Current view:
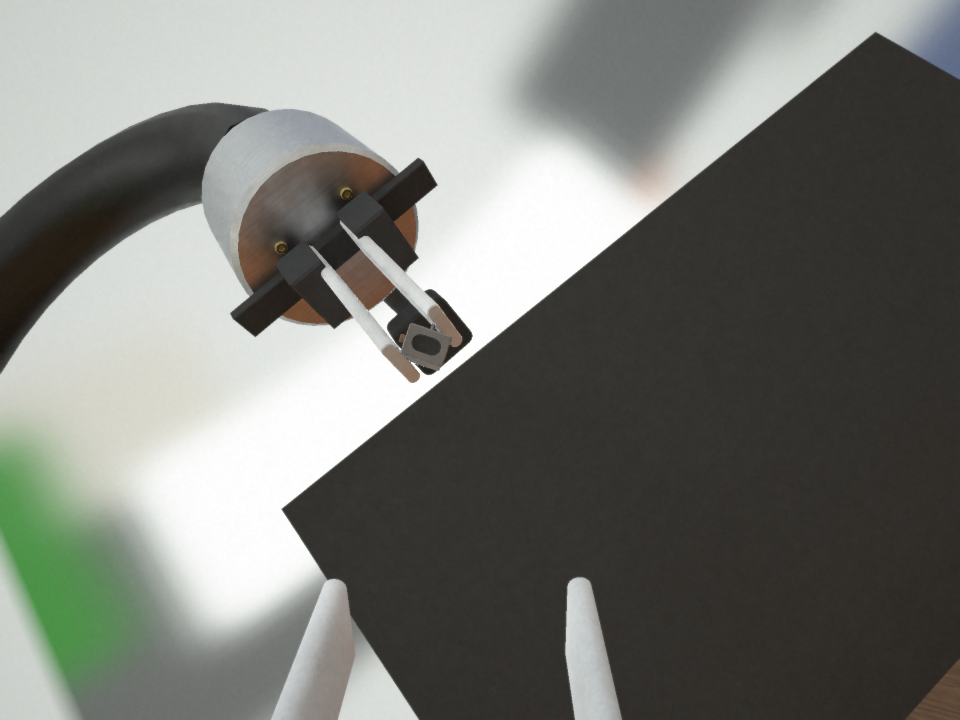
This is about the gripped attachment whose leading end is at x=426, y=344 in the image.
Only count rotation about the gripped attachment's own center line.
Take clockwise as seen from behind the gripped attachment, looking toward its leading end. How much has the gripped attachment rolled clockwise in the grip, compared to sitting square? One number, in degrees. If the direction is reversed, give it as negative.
+30
